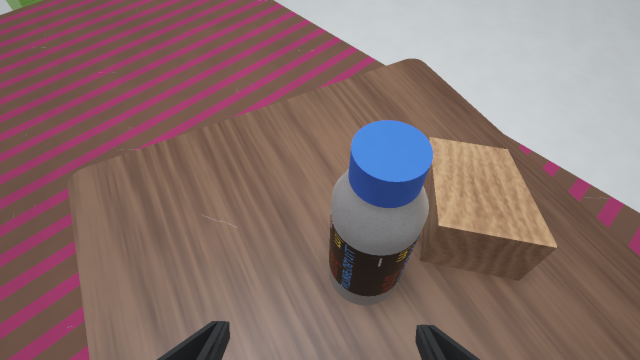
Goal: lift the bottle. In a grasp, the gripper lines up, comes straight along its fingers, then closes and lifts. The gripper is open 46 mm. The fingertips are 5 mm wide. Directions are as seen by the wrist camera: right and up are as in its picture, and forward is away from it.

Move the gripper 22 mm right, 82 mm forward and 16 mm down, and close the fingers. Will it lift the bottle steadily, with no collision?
No

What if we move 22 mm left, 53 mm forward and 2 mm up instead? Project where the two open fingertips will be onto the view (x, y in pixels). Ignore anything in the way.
(207, 270) and (324, 272)

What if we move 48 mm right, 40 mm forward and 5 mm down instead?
(392, 297) and (522, 299)

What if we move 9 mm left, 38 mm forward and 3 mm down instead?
(231, 293) and (362, 295)

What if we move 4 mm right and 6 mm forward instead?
(250, 320) and (424, 323)

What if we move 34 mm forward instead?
(254, 288) and (389, 290)

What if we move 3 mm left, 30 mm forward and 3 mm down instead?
(242, 300) and (381, 302)
